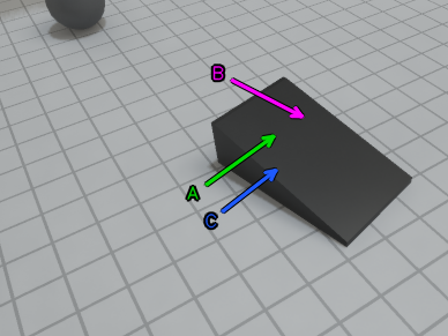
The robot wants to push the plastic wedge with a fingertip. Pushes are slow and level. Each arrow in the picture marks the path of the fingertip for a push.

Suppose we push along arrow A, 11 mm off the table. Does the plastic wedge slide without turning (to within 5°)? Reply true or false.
false
